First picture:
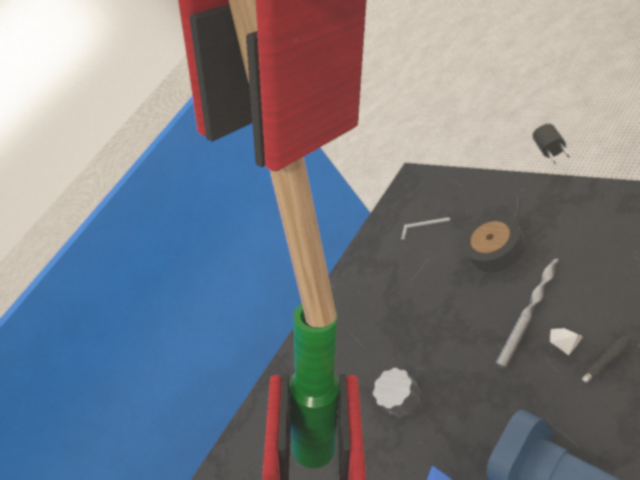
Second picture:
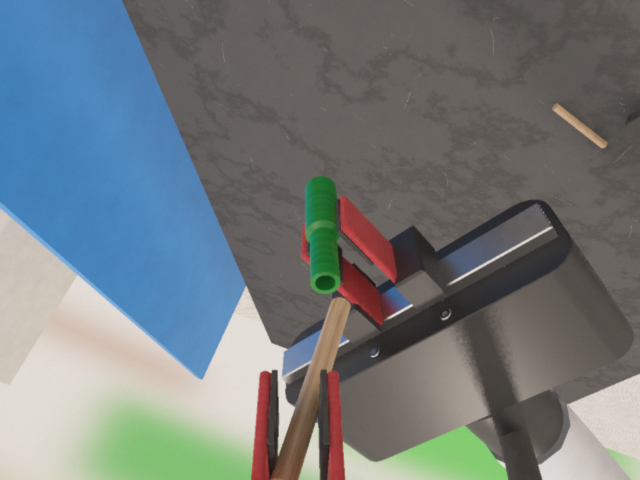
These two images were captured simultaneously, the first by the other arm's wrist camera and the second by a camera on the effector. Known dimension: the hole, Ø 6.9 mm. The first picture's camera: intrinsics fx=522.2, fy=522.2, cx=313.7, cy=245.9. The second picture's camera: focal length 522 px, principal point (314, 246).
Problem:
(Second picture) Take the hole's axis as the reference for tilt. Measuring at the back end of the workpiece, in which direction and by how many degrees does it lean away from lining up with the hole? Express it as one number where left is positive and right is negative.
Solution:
+16°
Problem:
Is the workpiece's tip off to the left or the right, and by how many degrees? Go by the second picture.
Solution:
The right, 16°
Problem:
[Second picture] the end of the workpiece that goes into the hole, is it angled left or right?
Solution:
right
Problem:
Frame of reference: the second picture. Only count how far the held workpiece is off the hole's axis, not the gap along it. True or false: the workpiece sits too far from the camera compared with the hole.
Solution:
True
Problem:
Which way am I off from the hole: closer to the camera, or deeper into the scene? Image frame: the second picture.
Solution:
Deeper into the scene.
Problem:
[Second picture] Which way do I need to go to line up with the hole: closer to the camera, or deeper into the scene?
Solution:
Closer to the camera.
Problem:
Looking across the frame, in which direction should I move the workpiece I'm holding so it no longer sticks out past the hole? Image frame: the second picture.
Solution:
To the left.
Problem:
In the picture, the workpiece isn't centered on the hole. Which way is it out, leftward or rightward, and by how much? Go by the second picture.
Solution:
Rightward, 4.6 mm
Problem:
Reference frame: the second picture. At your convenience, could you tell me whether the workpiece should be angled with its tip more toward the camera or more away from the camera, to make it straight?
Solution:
Toward
